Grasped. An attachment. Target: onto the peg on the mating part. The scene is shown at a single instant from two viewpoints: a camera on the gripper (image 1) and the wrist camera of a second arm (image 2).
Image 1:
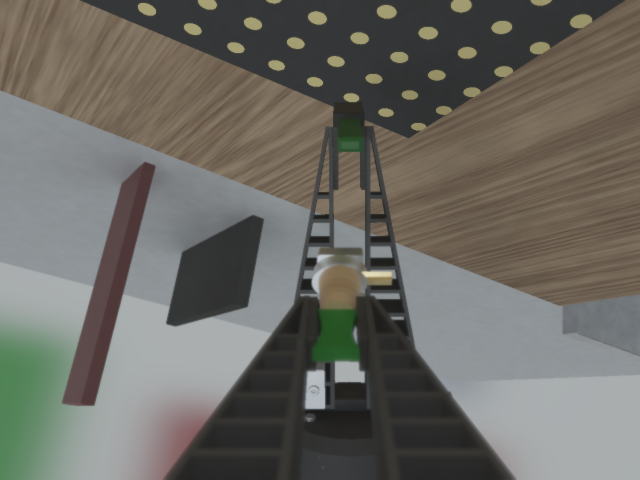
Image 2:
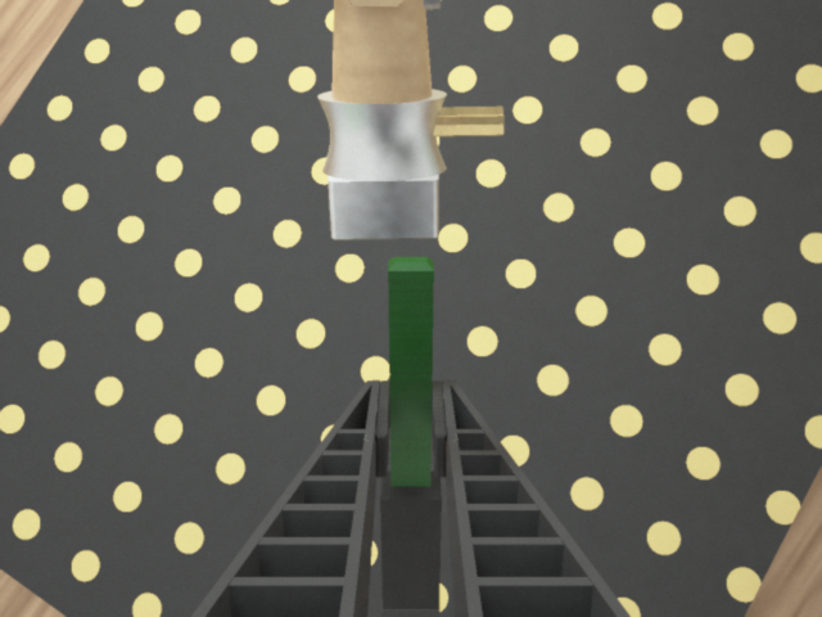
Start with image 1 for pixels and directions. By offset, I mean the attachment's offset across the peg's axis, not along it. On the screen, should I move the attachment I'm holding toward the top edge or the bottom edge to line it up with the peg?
top

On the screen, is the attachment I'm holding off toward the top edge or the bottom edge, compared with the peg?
bottom

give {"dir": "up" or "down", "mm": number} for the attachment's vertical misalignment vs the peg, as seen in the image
{"dir": "down", "mm": 37}

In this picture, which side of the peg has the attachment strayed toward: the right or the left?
It has strayed toward the left.

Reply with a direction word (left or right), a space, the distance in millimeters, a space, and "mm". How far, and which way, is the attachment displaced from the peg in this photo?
left 3 mm
